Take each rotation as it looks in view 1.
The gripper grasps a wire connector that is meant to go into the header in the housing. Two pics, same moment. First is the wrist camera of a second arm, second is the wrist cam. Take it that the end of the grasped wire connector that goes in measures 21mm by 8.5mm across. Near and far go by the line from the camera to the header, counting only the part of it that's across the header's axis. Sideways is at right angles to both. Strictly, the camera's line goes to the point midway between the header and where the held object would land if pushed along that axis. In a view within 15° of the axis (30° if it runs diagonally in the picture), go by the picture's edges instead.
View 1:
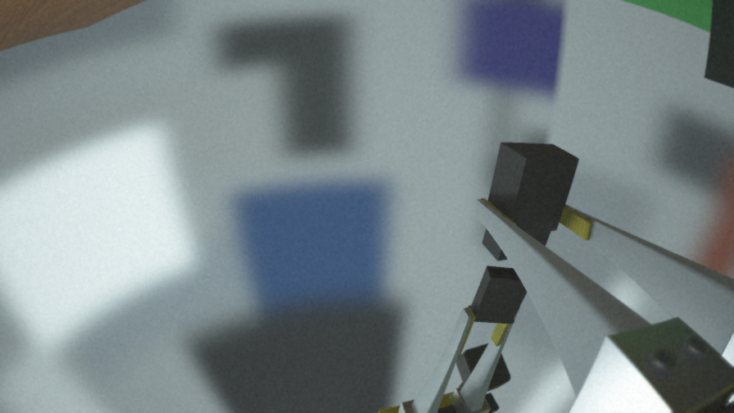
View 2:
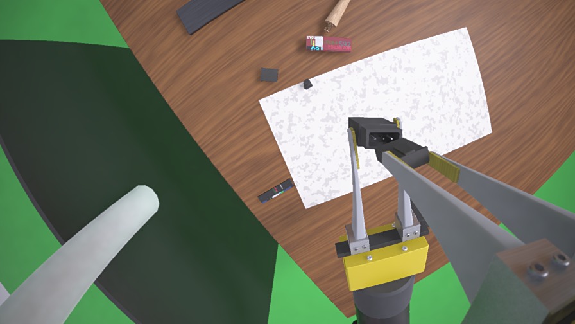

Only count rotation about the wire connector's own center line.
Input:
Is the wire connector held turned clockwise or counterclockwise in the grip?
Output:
clockwise

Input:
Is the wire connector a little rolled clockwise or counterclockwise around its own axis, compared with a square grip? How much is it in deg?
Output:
clockwise, 19°
